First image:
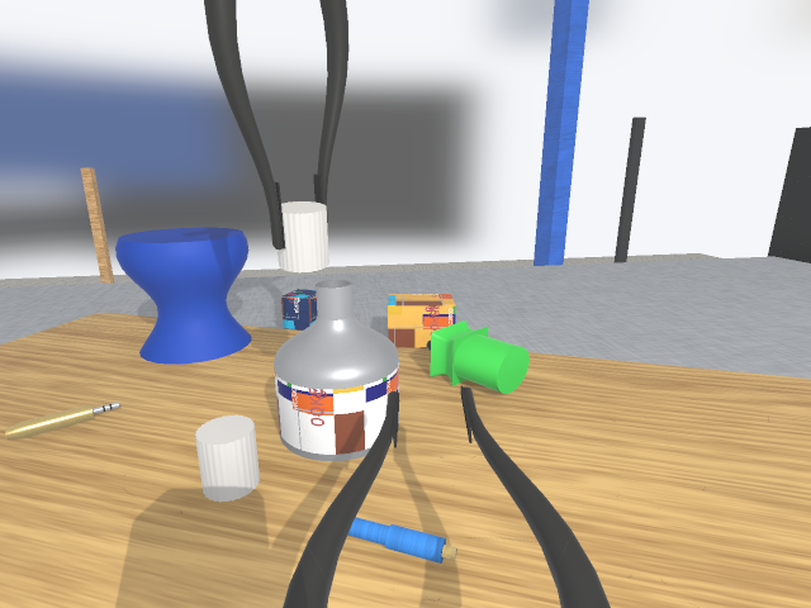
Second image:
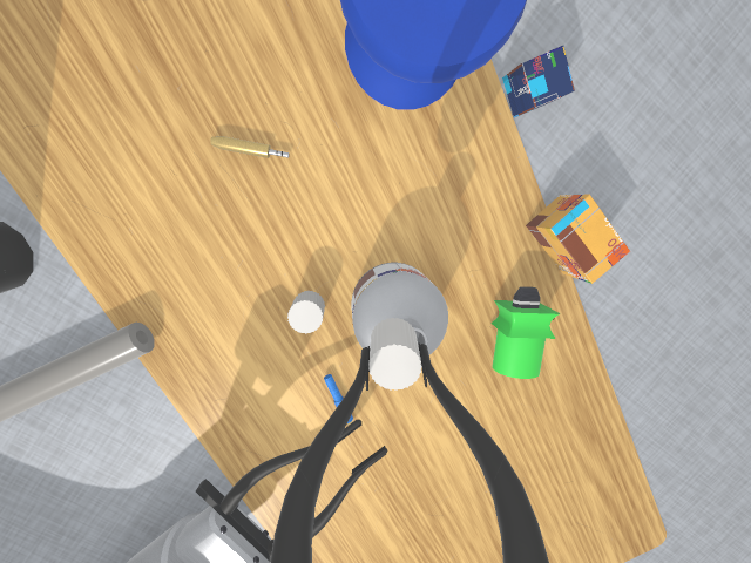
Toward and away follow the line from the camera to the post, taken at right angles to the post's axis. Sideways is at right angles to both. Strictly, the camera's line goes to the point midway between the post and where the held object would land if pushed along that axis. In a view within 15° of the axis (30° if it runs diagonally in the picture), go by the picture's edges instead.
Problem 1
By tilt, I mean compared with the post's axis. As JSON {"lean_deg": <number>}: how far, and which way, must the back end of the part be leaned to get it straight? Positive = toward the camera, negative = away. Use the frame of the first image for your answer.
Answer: {"lean_deg": -9}
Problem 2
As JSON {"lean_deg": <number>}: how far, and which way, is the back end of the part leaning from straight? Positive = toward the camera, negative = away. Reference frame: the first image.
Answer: {"lean_deg": 9}
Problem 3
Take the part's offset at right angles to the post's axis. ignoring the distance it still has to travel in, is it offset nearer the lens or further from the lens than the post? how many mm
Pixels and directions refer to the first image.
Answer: nearer the lens, 1.6 mm
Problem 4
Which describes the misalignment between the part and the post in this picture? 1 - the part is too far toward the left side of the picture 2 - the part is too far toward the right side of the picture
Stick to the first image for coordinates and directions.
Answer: 1
